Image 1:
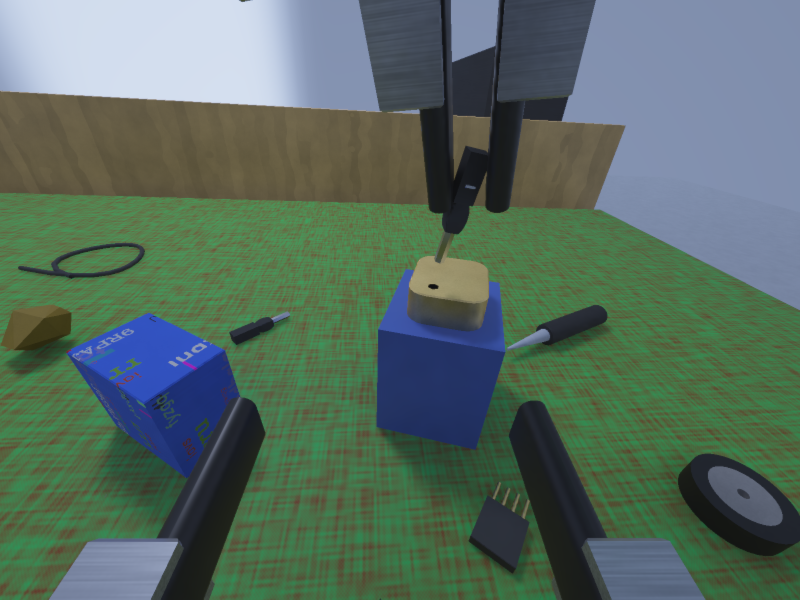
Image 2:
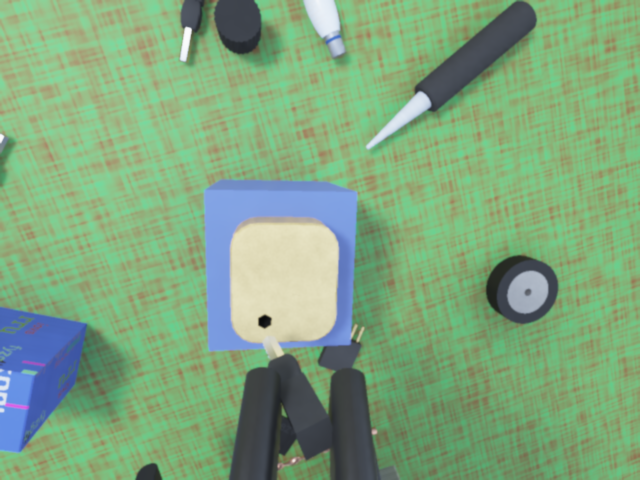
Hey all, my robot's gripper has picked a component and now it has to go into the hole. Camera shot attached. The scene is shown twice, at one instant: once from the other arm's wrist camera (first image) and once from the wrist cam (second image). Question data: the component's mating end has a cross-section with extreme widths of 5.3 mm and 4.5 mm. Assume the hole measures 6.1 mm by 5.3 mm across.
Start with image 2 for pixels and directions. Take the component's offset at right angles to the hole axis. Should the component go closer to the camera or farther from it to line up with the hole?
Closer

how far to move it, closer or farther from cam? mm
closer, 1.4 mm

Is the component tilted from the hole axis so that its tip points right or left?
Left

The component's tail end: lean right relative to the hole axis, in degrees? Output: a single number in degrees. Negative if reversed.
11

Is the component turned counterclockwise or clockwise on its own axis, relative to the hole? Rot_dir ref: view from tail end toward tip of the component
Counterclockwise

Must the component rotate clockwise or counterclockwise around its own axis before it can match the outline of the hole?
Clockwise

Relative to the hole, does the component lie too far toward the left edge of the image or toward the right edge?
It lies too far toward the right edge.

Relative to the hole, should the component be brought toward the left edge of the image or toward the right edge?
It should be brought toward the left edge.

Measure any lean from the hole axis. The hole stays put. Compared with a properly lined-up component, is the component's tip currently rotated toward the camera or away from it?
The tip is rotated 3° toward the camera.
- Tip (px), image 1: x=439, y=260
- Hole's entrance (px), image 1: x=433, y=286
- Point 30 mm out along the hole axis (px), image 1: x=440, y=229
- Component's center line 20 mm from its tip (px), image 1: x=452, y=222
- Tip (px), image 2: x=269, y=341
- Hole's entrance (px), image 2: x=264, y=321
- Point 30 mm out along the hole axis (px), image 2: x=266, y=358
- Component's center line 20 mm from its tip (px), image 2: x=284, y=372
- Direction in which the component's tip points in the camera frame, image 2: [-0.34, -0.23, 0.91]
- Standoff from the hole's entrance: 15.1 mm
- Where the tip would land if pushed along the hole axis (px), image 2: x=268, y=324
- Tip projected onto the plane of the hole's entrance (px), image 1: x=435, y=288
